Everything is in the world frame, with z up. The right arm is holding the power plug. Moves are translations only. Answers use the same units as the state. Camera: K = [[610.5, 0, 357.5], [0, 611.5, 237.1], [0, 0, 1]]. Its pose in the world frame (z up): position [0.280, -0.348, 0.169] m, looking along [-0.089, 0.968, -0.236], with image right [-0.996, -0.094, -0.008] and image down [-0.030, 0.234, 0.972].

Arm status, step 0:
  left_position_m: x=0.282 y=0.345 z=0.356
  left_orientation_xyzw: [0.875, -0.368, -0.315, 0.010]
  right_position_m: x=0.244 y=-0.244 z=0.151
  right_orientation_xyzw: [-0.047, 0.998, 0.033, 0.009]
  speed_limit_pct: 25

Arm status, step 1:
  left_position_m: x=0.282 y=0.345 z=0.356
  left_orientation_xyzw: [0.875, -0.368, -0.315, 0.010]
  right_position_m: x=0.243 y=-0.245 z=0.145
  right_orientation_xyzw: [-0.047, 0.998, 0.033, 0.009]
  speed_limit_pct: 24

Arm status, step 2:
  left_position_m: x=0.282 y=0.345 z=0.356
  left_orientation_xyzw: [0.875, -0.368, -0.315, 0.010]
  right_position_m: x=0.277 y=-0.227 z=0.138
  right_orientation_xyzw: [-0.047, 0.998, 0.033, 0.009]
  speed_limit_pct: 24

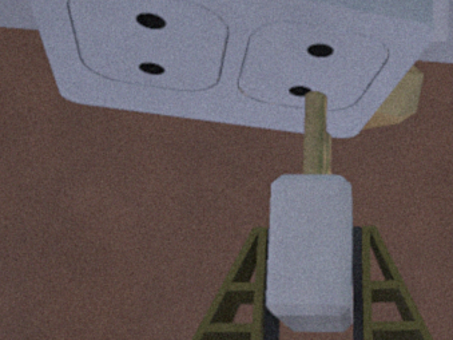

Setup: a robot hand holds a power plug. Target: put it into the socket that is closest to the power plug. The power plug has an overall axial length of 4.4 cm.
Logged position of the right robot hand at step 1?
x=0.243 y=-0.245 z=0.145
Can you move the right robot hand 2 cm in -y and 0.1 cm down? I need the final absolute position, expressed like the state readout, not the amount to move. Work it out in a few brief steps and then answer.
Now at x=0.277 y=-0.227 z=0.138
Move by x=0.000 y=-0.020 z=-0.001
x: 0.277 + 0.000 = 0.277
y: -0.227 - 0.020 = -0.247
z: 0.138 - 0.001 = 0.137
Answer: x=0.277 y=-0.247 z=0.137
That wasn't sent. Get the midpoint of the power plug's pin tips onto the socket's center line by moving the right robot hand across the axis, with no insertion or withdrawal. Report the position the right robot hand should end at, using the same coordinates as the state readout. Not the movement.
x=0.279 y=-0.224 z=0.138
